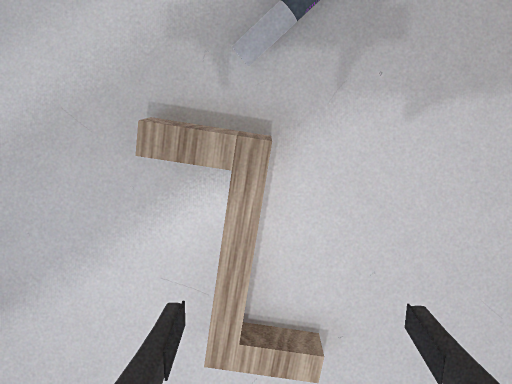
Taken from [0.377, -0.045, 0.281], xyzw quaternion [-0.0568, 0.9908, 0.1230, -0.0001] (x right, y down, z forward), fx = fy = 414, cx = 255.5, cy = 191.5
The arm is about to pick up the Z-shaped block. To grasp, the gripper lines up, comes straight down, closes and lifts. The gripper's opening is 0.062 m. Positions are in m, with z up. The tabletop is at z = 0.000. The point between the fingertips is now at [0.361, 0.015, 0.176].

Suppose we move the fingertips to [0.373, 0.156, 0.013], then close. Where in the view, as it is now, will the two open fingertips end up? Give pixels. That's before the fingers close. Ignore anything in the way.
[194, 363] and [277, 365]

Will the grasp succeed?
No
